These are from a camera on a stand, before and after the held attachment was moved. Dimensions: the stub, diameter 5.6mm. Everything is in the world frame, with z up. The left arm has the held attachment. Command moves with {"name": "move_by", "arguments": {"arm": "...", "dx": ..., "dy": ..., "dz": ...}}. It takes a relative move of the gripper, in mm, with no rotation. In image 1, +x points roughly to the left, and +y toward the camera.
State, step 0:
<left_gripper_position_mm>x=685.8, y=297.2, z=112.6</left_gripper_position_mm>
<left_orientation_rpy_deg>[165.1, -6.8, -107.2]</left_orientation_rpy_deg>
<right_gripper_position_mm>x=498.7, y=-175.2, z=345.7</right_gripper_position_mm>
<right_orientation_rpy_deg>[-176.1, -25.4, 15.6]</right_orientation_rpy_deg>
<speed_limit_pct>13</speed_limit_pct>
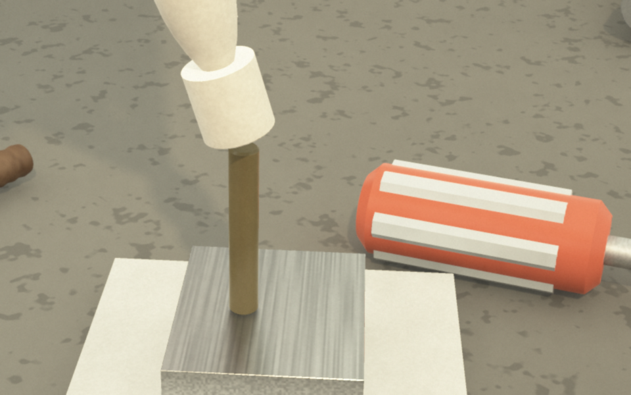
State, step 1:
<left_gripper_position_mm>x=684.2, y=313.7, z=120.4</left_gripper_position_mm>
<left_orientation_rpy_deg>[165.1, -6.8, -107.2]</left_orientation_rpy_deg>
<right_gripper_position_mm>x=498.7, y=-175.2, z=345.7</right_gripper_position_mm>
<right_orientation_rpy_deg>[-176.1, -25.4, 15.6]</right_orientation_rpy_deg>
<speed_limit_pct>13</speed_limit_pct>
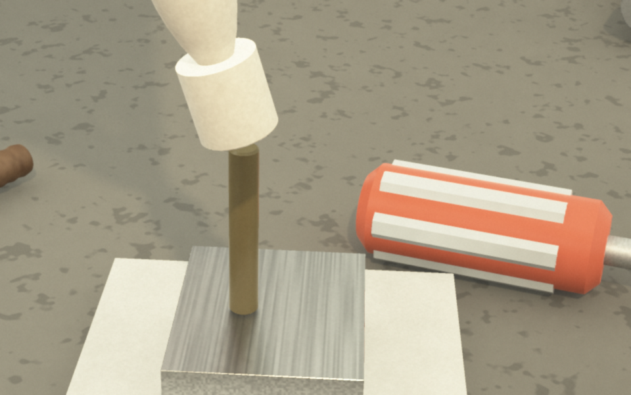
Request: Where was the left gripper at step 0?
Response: x=685.8, y=297.2, z=112.6
